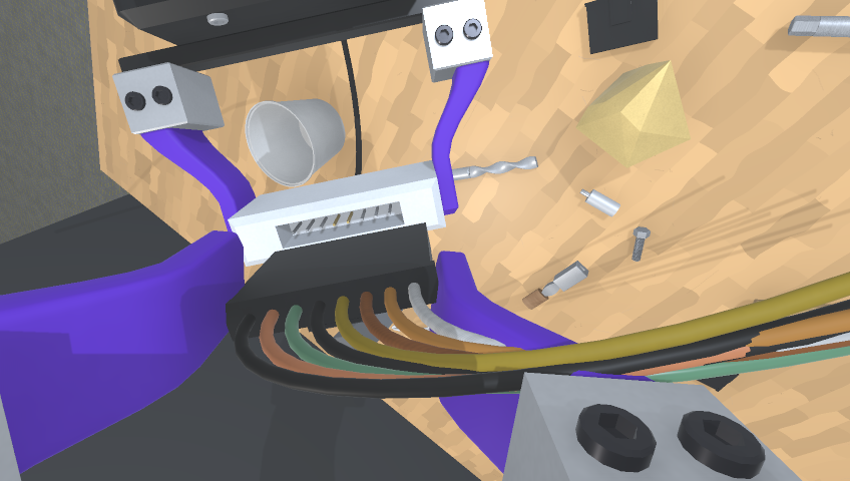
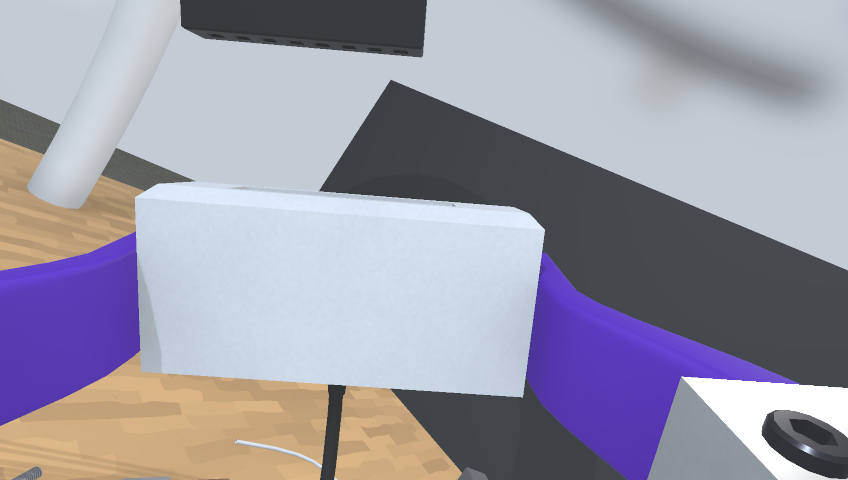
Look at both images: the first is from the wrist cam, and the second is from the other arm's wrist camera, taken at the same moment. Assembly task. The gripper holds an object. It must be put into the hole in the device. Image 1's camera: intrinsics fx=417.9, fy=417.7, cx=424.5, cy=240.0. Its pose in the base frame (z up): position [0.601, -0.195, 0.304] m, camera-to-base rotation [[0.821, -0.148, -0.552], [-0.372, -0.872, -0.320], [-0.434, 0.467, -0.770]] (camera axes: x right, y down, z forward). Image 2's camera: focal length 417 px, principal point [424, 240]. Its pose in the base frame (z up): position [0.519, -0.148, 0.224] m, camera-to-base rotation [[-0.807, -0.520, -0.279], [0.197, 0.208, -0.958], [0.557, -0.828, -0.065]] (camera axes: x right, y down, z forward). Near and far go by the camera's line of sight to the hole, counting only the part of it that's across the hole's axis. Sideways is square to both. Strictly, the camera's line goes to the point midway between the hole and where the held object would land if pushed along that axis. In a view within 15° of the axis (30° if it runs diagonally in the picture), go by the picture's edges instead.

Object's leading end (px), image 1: [353, 249]
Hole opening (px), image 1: [340, 225]
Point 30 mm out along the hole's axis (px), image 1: [320, 268]
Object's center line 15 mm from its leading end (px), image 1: [343, 273]
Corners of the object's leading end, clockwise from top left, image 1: [275, 251], [425, 221], [431, 248], [283, 276]
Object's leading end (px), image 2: [308, 43]
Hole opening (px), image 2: [346, 196]
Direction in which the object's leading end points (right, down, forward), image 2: [-0.08, 0.97, 0.22]
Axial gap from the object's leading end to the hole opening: 23.8 mm
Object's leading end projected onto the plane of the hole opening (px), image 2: [304, 192]
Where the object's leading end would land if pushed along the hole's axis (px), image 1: [363, 219]
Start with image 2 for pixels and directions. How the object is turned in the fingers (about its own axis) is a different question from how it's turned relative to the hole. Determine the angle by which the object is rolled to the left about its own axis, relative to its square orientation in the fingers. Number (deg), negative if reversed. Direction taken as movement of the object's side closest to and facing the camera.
-16.8
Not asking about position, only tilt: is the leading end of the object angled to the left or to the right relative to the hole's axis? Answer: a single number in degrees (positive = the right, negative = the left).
0.8
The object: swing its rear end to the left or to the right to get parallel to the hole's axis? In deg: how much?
0.8° right
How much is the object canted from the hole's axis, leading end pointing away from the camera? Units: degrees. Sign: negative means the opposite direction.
3.0
